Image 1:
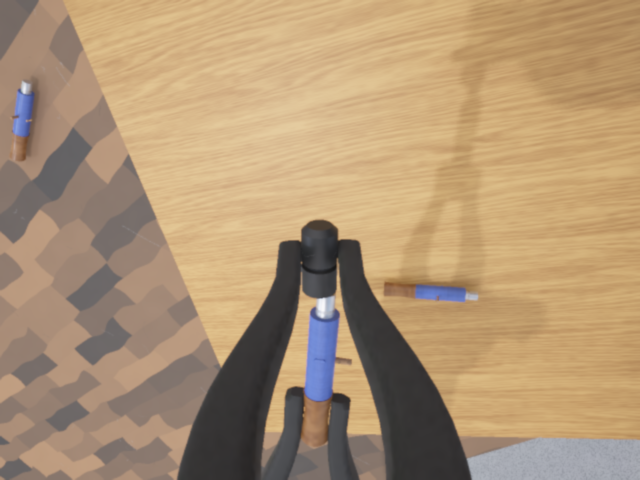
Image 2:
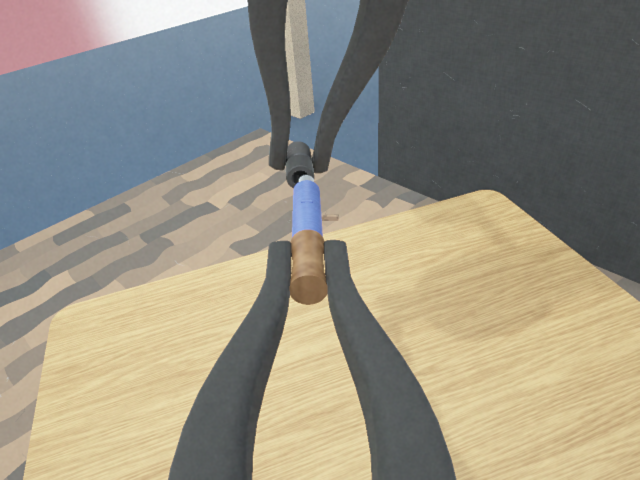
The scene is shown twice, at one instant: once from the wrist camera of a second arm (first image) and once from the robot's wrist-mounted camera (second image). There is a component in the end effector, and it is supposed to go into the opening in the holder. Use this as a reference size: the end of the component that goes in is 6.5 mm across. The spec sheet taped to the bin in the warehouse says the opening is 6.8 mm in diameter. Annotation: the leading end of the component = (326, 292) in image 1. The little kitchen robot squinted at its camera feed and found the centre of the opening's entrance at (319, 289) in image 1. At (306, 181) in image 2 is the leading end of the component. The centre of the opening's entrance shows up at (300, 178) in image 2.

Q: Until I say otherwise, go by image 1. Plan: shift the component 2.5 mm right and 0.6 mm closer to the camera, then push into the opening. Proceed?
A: No. That move goes the wrong way. Swing the component's back end 3.3 degrees right and 2.7 degrees farther from the camera, pivoting on its tip. Move the component 2.5 mm left and 0.6 mm closer to the camera. Then guide it straight in.
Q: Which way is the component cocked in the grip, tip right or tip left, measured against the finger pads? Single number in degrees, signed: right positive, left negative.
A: 0.0
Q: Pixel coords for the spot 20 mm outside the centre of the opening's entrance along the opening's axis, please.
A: (319, 336)
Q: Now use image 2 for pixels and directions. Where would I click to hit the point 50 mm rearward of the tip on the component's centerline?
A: (307, 255)
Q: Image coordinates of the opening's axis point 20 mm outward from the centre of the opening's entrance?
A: (303, 205)
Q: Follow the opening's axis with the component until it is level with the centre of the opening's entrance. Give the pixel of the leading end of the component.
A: (306, 179)
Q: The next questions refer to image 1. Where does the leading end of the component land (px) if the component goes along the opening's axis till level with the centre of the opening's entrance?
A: (326, 288)
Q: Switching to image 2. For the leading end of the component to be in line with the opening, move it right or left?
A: left
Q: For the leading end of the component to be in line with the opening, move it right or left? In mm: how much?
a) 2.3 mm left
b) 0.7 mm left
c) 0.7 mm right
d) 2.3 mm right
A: a
